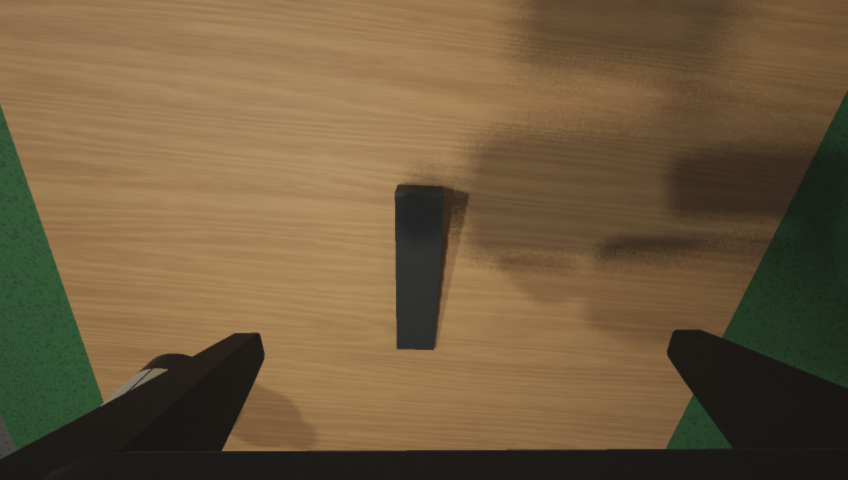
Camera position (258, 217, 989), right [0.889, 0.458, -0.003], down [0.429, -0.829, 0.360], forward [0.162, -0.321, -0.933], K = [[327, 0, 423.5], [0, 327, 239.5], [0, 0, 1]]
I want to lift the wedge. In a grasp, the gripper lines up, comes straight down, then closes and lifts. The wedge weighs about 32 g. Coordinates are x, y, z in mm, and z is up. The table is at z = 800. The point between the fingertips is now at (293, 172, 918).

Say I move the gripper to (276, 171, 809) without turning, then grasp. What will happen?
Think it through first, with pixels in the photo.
Open fingertips: (322, 207) and (510, 205)
Their height above the table: 9 mm
Way in: clear.
The fingers overlap it by 11 mm from their tips.
Width at the pads: 25 mm
Once gripped, the pads press on it head-on.
Weight: about 32 g
Center of mass: (417, 258), 33 mm horizontally from the middle of where it's gripped
The pads can hold that.
Answer: It's held firmly, and lifts cleanly.

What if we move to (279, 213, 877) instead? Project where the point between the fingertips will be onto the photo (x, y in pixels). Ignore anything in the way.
(477, 155)
